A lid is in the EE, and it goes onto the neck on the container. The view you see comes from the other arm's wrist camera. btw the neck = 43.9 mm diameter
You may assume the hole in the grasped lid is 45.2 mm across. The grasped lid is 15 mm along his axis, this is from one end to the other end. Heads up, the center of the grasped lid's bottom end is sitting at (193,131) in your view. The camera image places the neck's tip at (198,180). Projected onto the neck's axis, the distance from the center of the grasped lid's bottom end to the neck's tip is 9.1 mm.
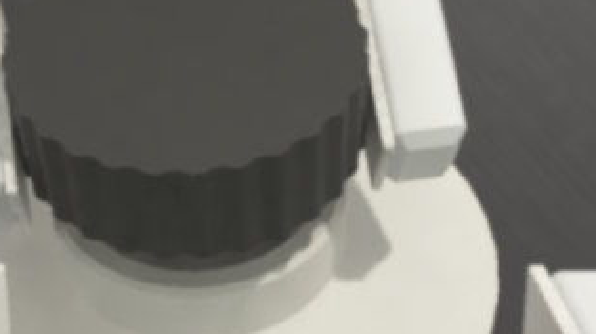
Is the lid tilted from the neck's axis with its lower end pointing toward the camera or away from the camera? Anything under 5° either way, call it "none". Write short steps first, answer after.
If it were straight, the lid would be seen about 48° from end-on
It's seen about 48° from end-on
Its upper end leans 48 - 48 = 0°
So: none

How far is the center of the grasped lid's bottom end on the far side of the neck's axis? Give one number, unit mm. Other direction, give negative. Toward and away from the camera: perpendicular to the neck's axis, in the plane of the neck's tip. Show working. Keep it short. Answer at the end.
Lower end at (193,131), neck at (198,180)
Gap along the axis ≈ 9.1 mm
Pushed straight on, it lands at (197,177)
Its miss has a component of 3.0 px away from the camera
Scale that way ≈ 4.77 px/mm
Offset = 3.0 / 4.77 = 0.6 mm
So: 0.6
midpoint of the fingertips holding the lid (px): (204,191)
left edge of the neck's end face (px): (54,191)
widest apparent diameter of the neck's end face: 286 px
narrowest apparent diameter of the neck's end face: 201 px
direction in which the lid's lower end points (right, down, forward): [0.00, 0.62, 0.79]
